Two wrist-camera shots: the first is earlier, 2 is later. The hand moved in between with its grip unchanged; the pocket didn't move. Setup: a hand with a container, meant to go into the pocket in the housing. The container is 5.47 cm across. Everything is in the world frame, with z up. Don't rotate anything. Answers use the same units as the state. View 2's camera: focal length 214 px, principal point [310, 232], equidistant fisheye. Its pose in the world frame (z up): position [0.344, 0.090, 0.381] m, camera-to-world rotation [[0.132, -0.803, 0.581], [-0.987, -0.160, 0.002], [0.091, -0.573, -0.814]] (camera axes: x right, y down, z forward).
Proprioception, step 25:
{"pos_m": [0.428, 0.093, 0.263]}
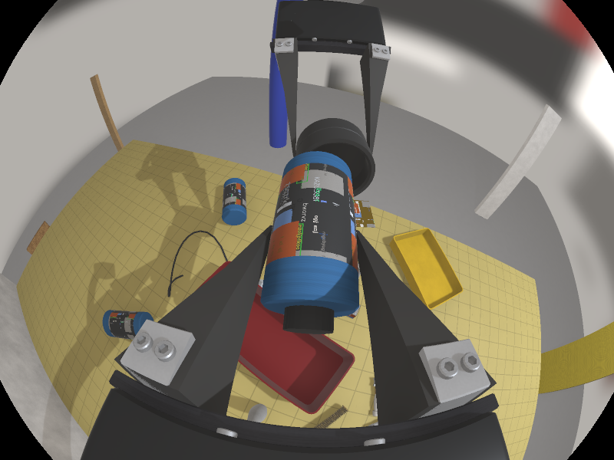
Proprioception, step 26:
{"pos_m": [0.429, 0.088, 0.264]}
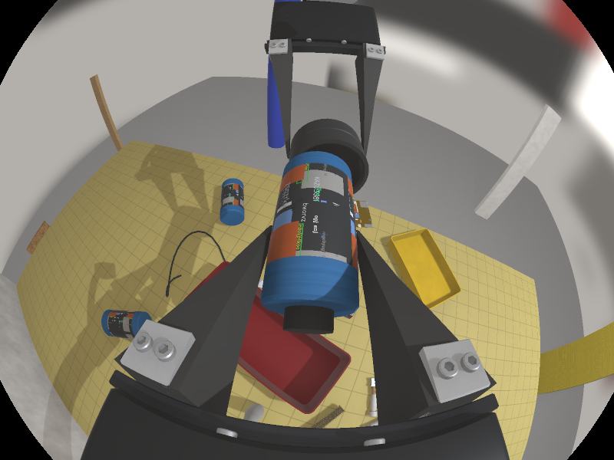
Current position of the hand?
[0.429, 0.088, 0.264]
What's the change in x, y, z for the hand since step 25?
[0.001, -0.005, 0.001]
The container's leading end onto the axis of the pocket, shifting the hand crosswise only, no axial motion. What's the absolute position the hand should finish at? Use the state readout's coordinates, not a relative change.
[0.430, 0.079, 0.265]
